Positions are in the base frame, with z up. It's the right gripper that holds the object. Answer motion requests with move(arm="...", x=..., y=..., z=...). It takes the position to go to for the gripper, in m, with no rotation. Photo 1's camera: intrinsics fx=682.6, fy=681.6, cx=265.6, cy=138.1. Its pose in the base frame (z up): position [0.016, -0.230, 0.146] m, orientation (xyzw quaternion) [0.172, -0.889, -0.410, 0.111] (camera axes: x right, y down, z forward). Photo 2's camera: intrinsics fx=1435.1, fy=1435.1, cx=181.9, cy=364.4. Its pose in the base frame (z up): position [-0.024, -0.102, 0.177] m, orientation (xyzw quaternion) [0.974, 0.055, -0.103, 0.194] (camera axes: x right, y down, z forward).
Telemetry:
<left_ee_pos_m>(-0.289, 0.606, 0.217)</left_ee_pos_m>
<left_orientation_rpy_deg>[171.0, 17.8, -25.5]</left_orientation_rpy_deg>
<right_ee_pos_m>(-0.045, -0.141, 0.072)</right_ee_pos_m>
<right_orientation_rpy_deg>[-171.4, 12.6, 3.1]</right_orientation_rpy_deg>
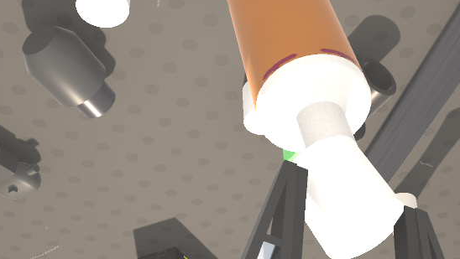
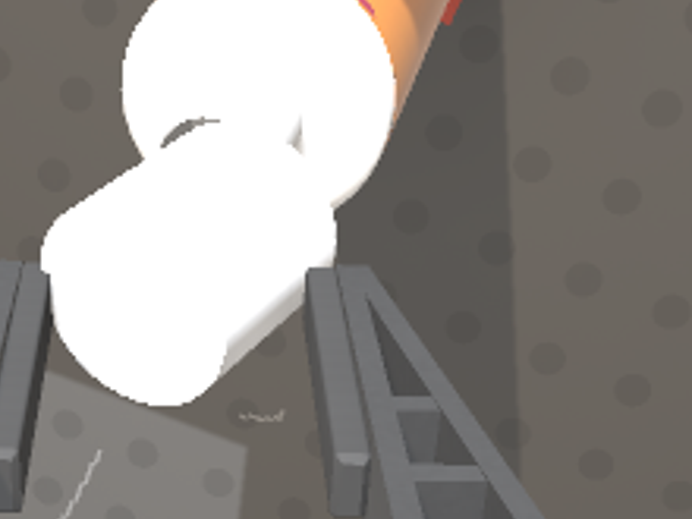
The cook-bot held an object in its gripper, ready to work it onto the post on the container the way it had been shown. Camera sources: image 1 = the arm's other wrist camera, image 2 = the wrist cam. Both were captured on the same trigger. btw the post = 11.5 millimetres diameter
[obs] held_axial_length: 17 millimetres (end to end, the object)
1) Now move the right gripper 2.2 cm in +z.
move(arm="right", x=-0.045, y=-0.141, z=0.094)
